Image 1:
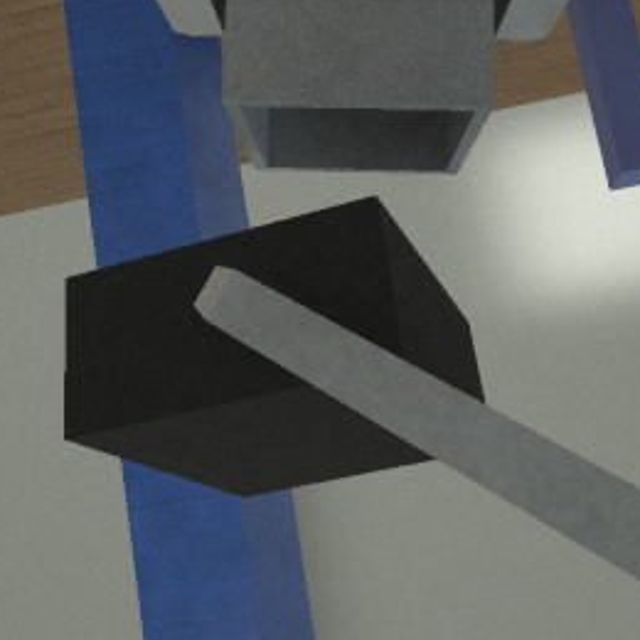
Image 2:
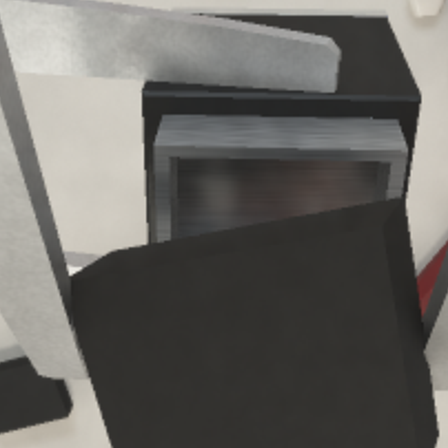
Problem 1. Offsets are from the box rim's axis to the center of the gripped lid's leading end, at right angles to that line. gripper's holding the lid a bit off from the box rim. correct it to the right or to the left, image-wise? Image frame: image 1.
to the right
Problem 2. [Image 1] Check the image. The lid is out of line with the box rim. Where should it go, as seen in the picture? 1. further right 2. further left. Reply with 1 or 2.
1
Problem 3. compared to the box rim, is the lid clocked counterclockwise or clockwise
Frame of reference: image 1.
counterclockwise
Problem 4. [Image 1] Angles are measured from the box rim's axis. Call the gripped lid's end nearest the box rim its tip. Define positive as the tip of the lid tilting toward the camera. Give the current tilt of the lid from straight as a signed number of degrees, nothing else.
-17
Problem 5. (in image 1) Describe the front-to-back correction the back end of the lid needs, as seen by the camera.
Leaning away from the camera
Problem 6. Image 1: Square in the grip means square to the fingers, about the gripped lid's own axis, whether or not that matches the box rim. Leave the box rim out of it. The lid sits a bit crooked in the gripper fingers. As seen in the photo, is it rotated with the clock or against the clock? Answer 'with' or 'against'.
against
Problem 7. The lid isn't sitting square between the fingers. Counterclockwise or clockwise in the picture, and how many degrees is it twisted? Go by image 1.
Counterclockwise, 15°
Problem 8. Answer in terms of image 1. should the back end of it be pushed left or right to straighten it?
left
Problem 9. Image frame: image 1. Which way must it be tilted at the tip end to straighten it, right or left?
right
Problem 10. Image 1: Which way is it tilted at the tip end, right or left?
left
